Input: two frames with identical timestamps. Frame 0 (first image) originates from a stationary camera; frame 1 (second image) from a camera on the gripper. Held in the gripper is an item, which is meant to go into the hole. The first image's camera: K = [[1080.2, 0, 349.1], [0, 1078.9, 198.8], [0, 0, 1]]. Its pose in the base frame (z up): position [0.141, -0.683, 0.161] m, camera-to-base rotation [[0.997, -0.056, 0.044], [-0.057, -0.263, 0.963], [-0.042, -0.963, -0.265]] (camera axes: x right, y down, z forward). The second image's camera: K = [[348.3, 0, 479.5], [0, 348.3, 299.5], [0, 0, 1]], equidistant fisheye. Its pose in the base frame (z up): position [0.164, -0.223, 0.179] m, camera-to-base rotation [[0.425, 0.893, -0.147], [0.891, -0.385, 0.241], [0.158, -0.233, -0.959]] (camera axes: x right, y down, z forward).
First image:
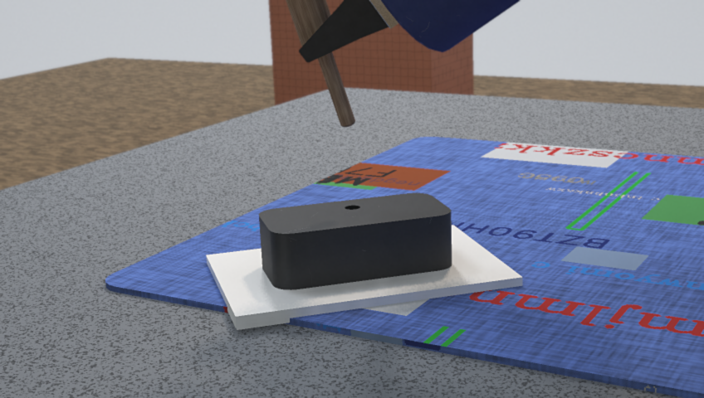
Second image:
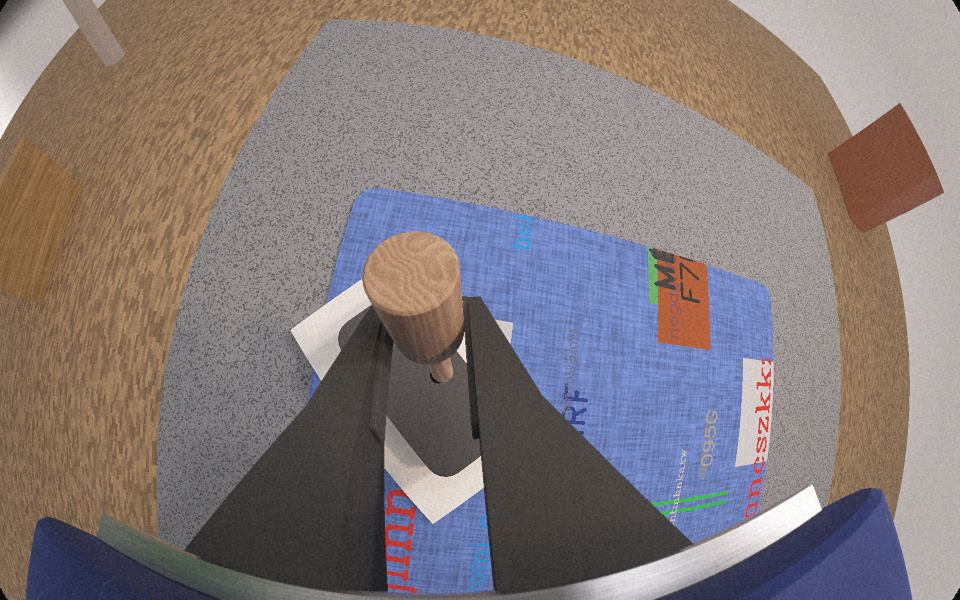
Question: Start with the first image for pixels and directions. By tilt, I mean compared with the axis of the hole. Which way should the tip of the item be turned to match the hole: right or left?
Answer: Left
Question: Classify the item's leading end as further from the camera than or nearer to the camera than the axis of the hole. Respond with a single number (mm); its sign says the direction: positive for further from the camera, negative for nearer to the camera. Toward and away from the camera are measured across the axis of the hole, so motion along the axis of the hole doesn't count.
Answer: 0
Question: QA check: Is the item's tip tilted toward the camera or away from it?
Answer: The tip is tilted 2° away from the camera.
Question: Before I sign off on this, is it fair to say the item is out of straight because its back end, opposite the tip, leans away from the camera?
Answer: No
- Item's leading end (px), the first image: (348, 125)
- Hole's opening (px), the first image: (352, 207)
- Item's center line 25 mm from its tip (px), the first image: (330, 72)
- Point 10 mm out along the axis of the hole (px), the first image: (351, 185)
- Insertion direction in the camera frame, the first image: [0.04, 0.96, 0.27]
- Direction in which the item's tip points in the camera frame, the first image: [0.32, 0.90, 0.29]
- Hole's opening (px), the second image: (438, 375)
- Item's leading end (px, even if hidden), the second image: (442, 372)
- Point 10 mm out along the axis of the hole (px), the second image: (439, 374)
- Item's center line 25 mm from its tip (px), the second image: (433, 346)
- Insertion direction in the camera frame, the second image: [-0.16, 0.23, 0.96]
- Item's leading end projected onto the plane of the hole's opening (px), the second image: (438, 375)
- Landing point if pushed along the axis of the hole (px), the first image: (352, 207)
